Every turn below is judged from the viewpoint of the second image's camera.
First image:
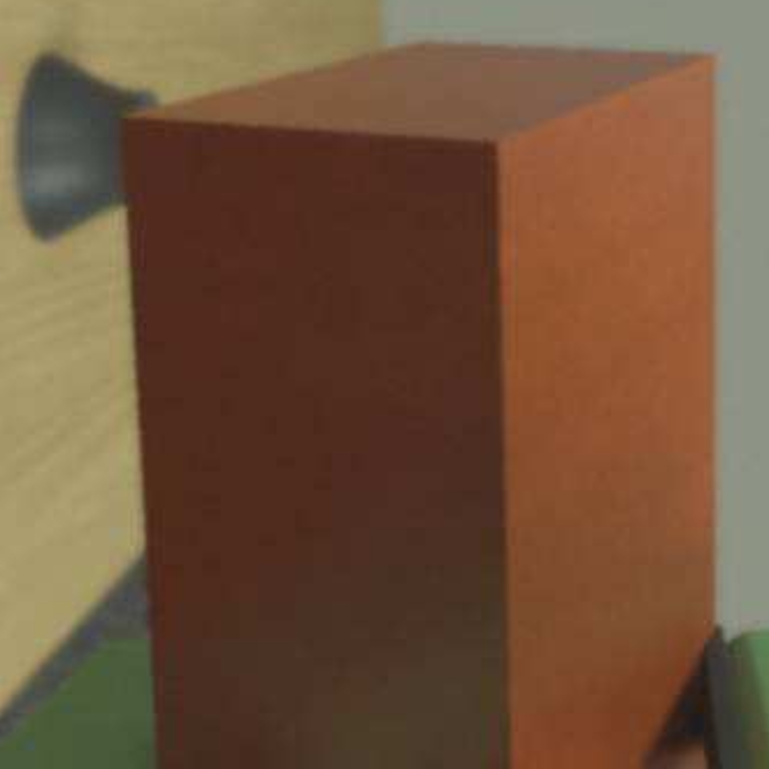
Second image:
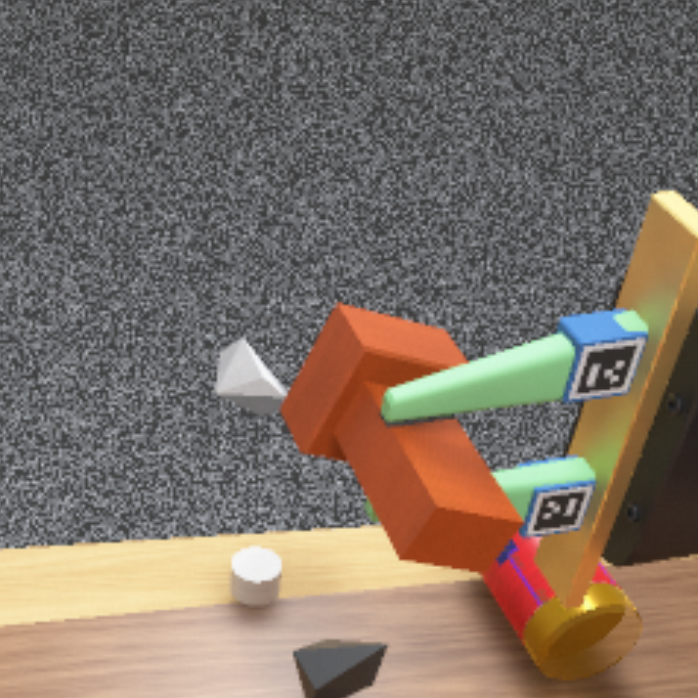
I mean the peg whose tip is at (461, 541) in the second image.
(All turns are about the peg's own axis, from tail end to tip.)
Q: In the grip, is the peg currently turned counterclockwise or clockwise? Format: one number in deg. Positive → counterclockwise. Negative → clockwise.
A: -22.4

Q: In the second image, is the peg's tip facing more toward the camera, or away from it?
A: toward
